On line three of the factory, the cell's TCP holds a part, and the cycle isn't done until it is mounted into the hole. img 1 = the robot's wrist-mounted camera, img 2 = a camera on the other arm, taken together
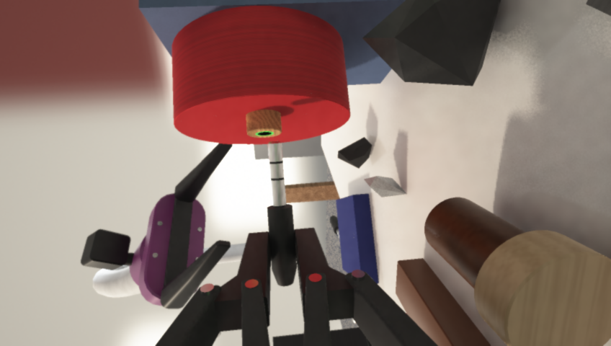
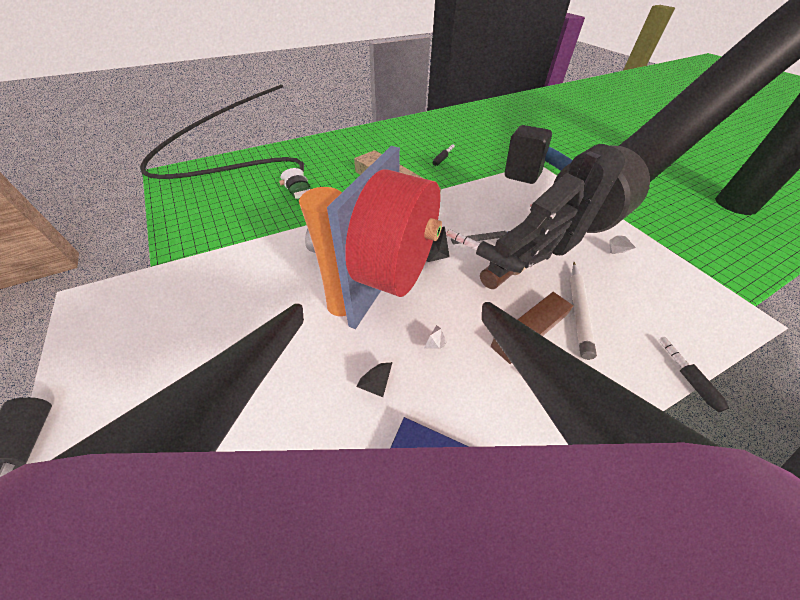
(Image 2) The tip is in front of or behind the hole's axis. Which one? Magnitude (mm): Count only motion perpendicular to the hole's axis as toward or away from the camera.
8.6 mm behind
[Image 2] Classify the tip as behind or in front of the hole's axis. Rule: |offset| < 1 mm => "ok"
Behind
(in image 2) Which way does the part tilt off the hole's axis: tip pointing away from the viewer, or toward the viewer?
Away
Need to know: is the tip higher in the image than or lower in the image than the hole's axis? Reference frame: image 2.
Higher
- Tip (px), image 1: (274,141)
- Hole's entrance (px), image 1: (264,133)
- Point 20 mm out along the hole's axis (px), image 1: (267,175)
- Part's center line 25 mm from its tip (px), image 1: (278,195)
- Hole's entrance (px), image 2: (438,231)
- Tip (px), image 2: (447,232)
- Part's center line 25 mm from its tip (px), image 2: (474,245)
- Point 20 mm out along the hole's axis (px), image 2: (462,238)
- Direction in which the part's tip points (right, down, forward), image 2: [-0.79, -0.48, 0.39]
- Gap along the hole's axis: 5.7 mm
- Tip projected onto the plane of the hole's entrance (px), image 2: (441,230)
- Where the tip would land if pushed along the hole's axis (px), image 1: (273,129)
